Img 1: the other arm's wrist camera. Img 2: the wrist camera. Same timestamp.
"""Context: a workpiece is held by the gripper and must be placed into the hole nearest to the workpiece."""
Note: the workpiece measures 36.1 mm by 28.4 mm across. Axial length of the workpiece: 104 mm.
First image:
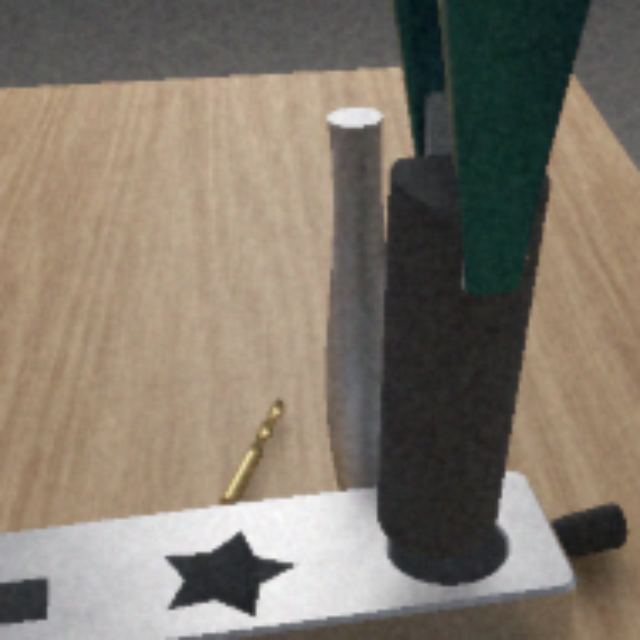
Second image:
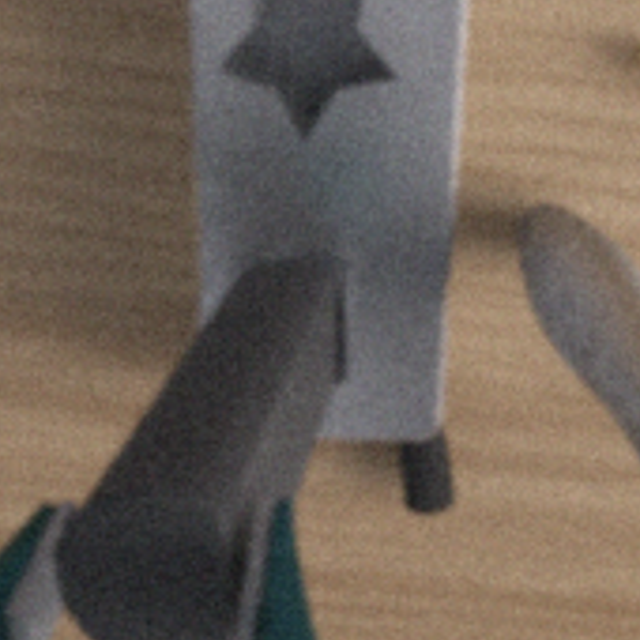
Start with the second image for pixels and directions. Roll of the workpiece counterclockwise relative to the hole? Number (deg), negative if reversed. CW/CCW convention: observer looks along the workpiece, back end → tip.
2
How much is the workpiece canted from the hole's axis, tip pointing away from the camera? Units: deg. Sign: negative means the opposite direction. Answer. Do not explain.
-2
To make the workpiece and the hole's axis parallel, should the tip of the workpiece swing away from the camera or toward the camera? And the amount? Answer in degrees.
away, 2 deg
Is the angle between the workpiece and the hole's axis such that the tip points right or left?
right
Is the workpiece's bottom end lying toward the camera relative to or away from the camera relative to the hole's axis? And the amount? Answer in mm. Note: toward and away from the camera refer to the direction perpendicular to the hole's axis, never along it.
toward, 4 mm
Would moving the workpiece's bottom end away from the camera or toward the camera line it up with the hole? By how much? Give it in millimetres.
away, 4 mm
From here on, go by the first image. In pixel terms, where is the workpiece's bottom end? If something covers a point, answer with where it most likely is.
[436, 518]
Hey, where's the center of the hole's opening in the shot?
[447, 545]
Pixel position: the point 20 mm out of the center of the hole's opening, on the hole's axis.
[449, 491]
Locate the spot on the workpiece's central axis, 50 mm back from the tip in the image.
[450, 378]
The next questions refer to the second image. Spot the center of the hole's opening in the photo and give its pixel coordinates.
[304, 322]
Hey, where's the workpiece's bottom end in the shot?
[293, 325]
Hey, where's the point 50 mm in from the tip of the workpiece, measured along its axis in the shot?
[247, 422]
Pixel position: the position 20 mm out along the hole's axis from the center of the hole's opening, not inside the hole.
[301, 353]
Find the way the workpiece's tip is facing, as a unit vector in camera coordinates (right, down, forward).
[0.11, -0.40, 0.91]
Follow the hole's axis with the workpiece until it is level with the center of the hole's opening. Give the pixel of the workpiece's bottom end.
[295, 307]
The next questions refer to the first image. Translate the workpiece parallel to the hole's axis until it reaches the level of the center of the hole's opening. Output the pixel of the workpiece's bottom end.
[436, 551]
